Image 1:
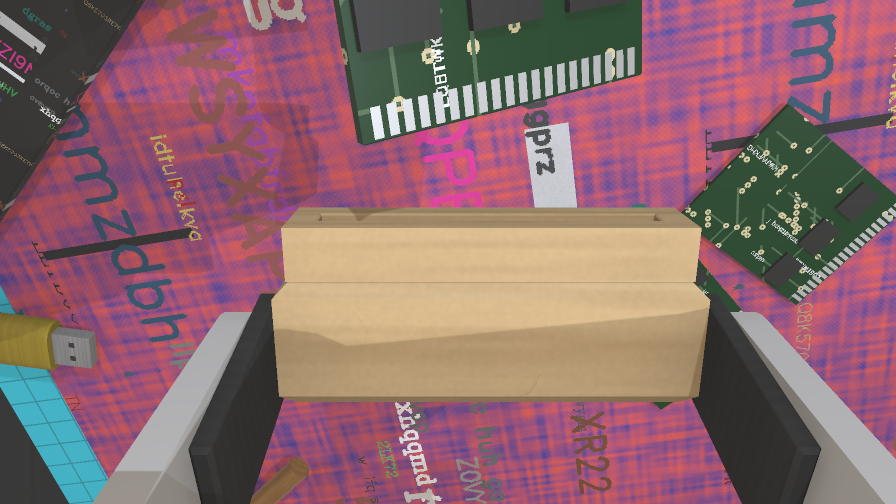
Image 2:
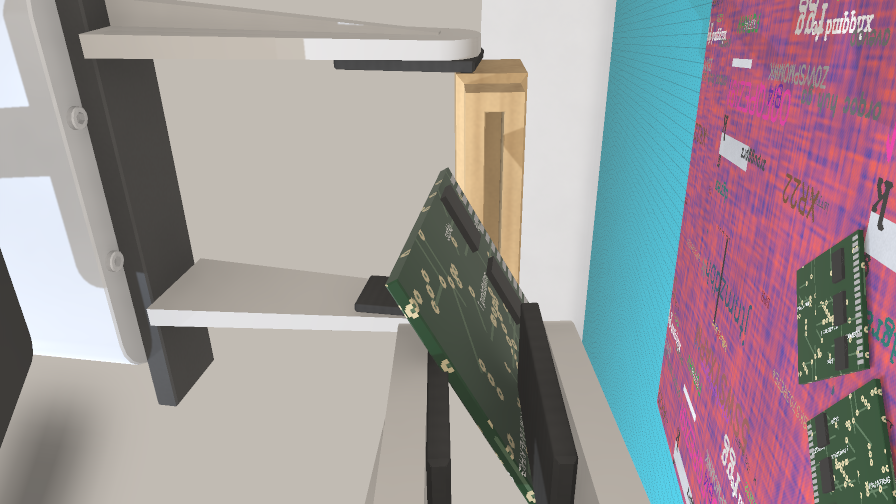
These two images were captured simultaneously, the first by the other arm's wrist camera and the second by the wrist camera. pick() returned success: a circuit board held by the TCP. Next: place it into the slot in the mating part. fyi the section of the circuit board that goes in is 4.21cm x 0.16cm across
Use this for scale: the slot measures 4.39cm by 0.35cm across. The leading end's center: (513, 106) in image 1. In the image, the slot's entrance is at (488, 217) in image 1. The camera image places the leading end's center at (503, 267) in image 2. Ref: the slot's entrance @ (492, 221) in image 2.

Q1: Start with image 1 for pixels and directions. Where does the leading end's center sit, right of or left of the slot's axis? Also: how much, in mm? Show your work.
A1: Leading end at (513, 106), slot at (488, 217)
Gap along the axis ≈ 14.0 mm
Pushed straight in, it lands at (510, 215)
Its miss has a component of 21.8 px right
Scale that way ≈ 7.7 px/mm
Offset = 21.8 / 7.7 = 2.8 mm
Answer: Right, 2.8 mm

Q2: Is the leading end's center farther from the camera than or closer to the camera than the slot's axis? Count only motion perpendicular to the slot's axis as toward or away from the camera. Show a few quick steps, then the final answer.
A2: Image 1: leading end at (513, 106), slot at (488, 217)
Image 2: leading end at (503, 267), slot at (492, 221)
Let g be the gap along the axis, d the offset away from image 1's camera, and s the offset to the right in image 1
s ≈ 2.8 mm
In image 1 it looks 13.9 mm out along the axis: 0.97 g + 0.25 d = 13.9
In image 2 it looks 0.4 mm across the axis (right is positive): 0.97 d - 0.26 s = 0.4
Solving: g = 14.0 mm, d = 1.2 mm
Answer: Farther

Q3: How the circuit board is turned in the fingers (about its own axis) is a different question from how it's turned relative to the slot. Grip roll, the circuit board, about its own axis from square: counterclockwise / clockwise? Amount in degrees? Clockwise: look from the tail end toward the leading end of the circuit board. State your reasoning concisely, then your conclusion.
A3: Across its leading end, its midline runs from (362, 144) to (636, 74)
Square in the fingers, that would run from (348, 125) to (681, 86)
So it's rolled about 30° counterclockwise
Answer: Counterclockwise, 30 degrees

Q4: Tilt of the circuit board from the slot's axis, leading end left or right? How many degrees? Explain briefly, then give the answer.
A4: Leading end at (513, 106)
10 mm back along its center line: (507, 22)
If it were straight, that would be at (516, 21)
The difference has a component of 8.7 px left
At about 8.39 px/mm, that's 8.7 / 8.39 = 1.0 mm
Its tail end leans asin(1.0 / 10) = 6° that way, so its leading end points right
Answer: Right, 6 degrees

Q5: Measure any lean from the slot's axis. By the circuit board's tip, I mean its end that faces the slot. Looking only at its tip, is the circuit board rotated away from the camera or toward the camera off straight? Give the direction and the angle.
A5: Away from the camera, 7°

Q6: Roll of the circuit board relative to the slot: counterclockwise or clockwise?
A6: Counterclockwise
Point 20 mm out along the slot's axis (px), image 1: (491, 56)
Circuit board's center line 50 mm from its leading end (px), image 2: (490, 429)
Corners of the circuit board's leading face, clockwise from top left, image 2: (441, 172), (448, 167), (560, 355), (553, 358)
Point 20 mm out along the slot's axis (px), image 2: (501, 269)
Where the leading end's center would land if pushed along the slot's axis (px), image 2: (497, 234)

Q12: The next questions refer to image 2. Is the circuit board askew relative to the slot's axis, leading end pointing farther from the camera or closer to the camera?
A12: Farther

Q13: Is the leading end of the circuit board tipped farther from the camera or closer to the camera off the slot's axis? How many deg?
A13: Farther, 8 degrees
